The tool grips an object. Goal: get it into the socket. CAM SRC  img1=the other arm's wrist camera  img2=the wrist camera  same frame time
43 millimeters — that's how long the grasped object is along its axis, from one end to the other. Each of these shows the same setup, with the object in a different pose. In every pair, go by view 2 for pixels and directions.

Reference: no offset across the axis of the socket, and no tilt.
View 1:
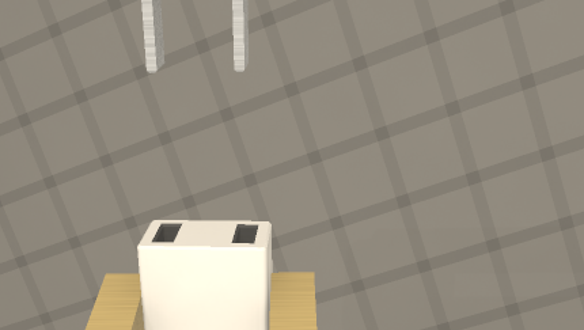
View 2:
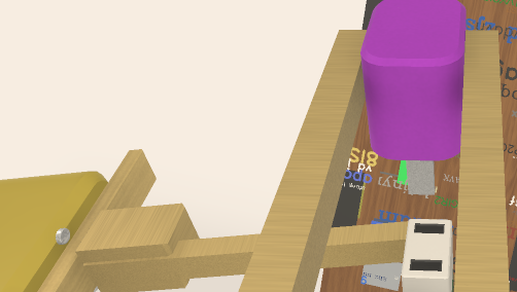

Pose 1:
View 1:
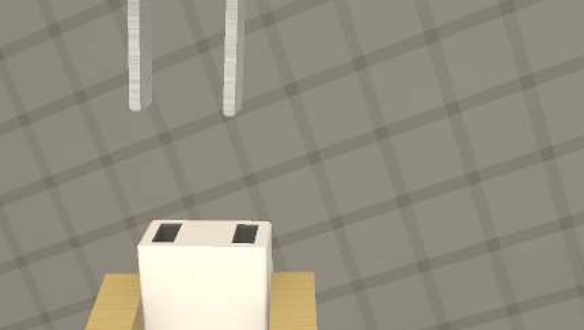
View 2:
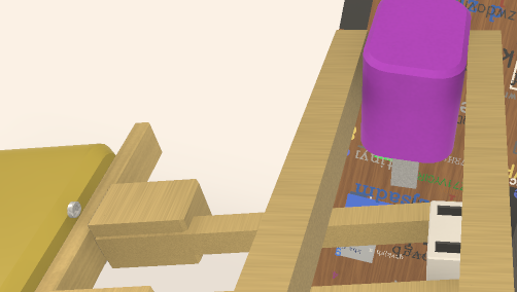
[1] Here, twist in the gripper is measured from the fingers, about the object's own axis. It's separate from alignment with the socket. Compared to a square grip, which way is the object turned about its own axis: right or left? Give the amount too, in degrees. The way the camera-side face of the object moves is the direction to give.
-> Left, 2°
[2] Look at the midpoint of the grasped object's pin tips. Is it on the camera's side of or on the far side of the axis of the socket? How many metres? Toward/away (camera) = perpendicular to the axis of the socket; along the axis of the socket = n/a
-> 0.000 m
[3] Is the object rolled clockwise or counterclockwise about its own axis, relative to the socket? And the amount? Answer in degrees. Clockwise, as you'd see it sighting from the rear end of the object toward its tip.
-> Clockwise, 3°

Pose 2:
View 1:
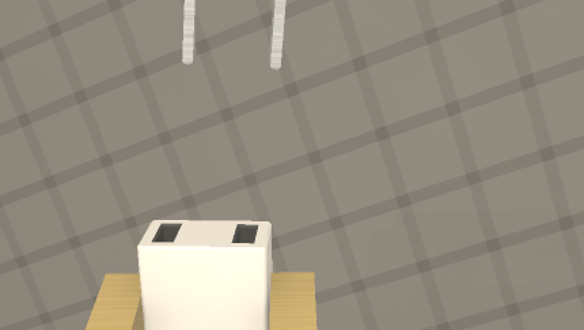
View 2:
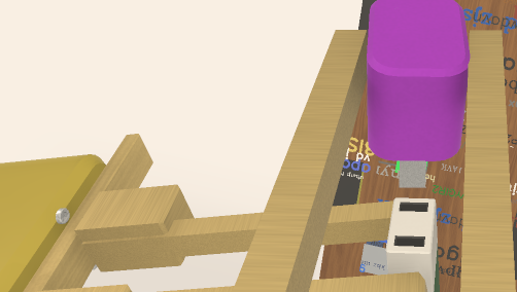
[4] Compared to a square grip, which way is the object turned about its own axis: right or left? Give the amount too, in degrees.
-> Right, 6°
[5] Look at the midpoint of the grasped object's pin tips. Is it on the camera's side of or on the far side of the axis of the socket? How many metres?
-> Camera's side, 0.005 m
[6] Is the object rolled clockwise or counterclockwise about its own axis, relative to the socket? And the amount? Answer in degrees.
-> Counterclockwise, 6°

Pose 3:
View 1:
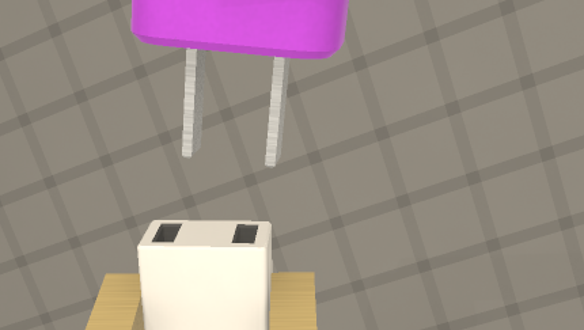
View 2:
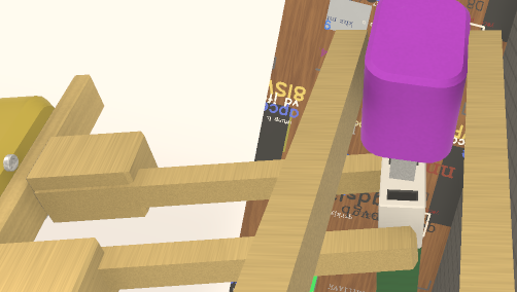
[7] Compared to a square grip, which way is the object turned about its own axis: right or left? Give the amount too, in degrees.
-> Left, 1°
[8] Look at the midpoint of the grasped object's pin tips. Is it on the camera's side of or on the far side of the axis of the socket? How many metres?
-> Camera's side, 0.005 m
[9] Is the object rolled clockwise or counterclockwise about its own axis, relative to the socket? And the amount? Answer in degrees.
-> Clockwise, 4°

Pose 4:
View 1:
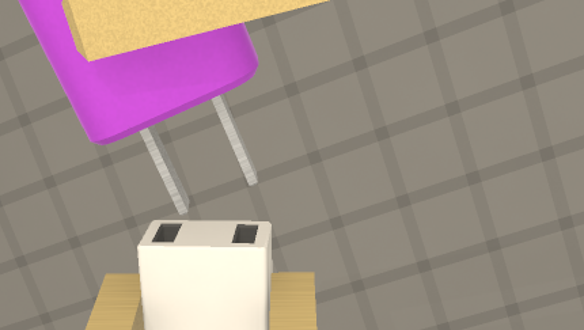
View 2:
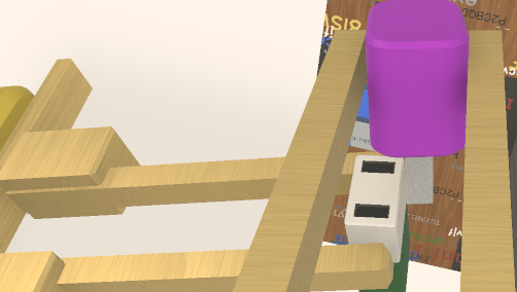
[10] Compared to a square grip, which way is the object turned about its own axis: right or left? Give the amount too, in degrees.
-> Right, 7°
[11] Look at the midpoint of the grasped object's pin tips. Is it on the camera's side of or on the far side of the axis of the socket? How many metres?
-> Camera's side, 0.003 m
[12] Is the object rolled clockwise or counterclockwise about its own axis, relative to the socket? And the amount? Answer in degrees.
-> Counterclockwise, 7°
